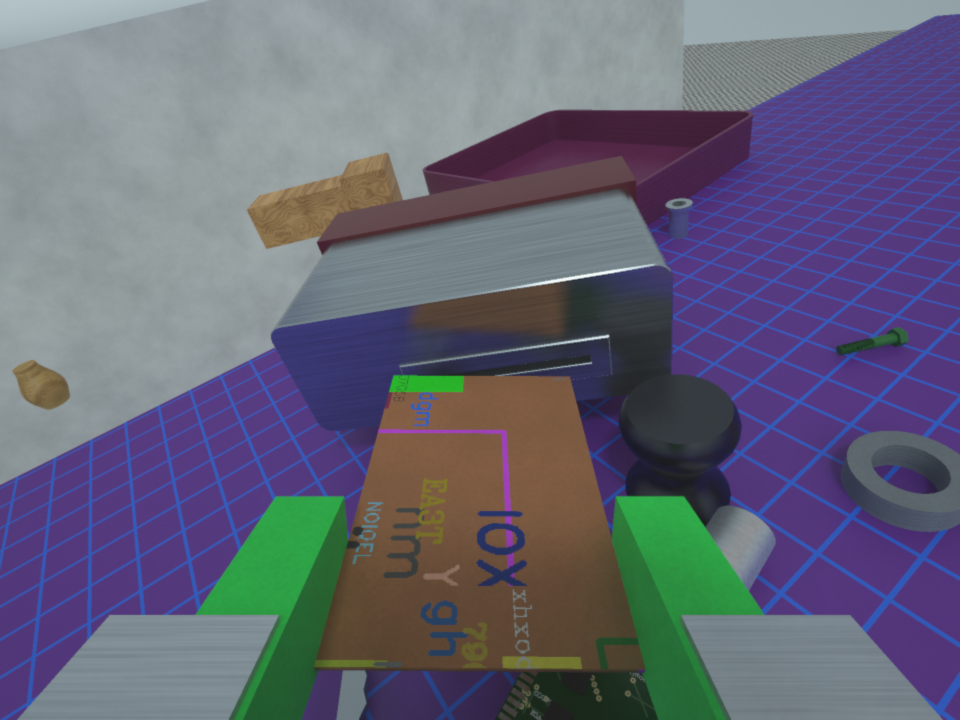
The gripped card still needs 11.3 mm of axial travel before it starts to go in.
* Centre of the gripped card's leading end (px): x=481, y=376
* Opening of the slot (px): x=505, y=370
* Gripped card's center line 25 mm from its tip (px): x=481, y=429
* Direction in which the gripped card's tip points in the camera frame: [0.01, -0.53, 0.85]
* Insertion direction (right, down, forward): [0.05, -0.61, 0.79]
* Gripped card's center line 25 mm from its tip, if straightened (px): x=477, y=436
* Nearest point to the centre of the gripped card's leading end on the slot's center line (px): x=504, y=393
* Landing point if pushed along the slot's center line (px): x=483, y=354
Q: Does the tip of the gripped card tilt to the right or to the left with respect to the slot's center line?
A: Left
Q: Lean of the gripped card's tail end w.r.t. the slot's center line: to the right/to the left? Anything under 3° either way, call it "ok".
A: ok
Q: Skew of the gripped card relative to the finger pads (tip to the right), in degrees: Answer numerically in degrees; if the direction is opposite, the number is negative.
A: 0
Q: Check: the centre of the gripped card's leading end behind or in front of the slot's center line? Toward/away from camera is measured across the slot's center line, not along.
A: In front
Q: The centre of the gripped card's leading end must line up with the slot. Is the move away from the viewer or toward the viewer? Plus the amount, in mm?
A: 6.3 mm away
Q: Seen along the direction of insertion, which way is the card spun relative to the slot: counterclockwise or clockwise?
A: It's spun clockwise.
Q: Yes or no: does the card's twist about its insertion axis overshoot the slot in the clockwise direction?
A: Yes
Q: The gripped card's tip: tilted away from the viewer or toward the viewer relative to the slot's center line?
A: Away
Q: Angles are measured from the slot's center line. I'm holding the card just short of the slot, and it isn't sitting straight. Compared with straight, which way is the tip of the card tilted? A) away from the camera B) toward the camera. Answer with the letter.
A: A
